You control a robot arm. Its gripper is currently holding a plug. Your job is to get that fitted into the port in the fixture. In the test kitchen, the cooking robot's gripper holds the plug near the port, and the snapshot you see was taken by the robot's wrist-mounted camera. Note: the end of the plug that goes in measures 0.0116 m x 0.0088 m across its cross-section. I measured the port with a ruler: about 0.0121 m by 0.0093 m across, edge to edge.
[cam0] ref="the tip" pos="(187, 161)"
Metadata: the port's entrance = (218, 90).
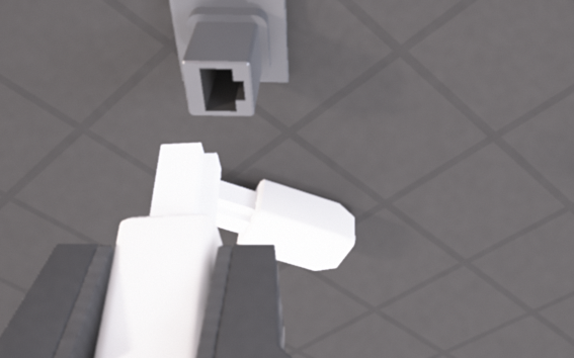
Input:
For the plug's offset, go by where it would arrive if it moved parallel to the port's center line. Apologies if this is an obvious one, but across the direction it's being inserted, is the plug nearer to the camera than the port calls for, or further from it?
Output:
nearer
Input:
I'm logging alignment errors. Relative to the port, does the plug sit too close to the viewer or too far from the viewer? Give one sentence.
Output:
It sits too close to the viewer.
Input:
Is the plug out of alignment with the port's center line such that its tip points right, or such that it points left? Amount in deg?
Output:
8° left
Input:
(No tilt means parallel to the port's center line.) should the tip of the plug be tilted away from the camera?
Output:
yes
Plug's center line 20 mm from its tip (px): (174, 271)
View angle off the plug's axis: 57°
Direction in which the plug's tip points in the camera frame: [-0.07, -0.74, 0.67]
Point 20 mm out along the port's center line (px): (201, 155)
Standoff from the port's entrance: 28 mm
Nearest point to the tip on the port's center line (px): (193, 186)
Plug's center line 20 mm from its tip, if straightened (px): (159, 257)
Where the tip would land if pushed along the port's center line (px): (214, 67)
